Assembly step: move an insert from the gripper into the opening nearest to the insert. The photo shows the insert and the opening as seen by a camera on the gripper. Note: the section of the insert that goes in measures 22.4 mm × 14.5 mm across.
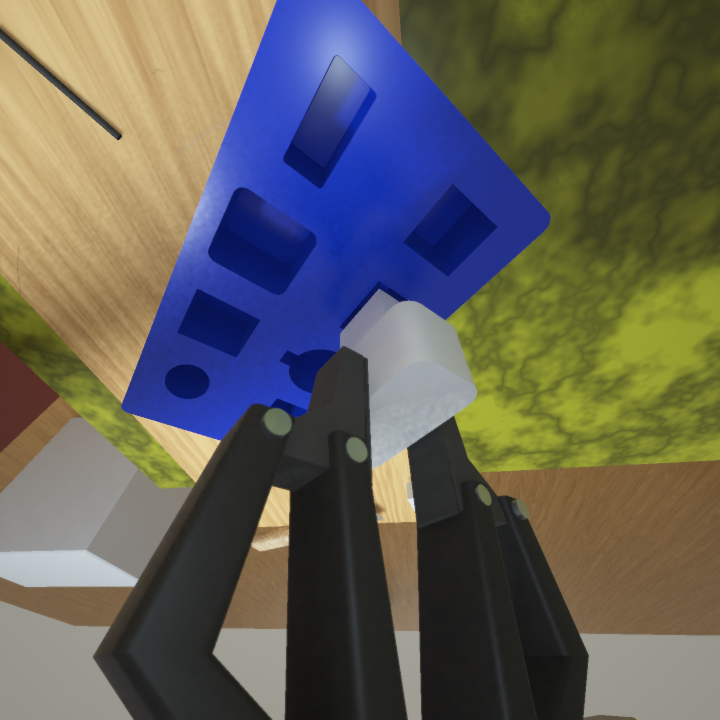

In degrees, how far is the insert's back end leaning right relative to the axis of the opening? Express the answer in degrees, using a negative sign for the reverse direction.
0
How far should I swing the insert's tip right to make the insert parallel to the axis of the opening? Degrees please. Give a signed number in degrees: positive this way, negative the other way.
0
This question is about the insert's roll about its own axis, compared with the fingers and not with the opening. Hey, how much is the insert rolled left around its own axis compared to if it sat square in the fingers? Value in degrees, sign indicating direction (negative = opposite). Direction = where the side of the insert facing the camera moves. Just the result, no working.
0
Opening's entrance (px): (375, 315)
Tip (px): (375, 320)
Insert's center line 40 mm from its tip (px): (388, 412)
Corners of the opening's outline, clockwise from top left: (379, 280), (413, 303), (371, 345), (339, 327)
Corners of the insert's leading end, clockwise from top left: (378, 288), (410, 309), (371, 348), (341, 331)
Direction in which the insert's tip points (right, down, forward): [-0.05, -0.68, 0.73]
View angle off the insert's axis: 36°
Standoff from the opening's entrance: 3 mm
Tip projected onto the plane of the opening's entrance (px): (374, 316)
